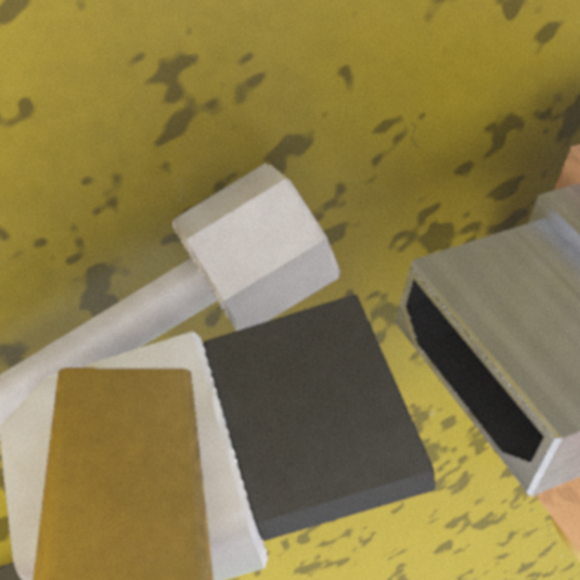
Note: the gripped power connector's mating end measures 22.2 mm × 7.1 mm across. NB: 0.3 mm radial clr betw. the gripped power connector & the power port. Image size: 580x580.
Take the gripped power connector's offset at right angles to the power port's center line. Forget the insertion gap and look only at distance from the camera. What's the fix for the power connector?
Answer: Move it away from the camera.
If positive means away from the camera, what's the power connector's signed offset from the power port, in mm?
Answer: -1.3 mm
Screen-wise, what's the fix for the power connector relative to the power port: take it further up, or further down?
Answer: Take it further down on the screen.
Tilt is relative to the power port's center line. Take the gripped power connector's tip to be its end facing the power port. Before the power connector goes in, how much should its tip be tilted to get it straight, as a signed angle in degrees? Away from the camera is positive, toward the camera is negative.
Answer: +20°
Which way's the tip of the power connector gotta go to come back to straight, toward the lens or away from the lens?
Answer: Away
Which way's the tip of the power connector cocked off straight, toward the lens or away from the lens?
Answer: Toward
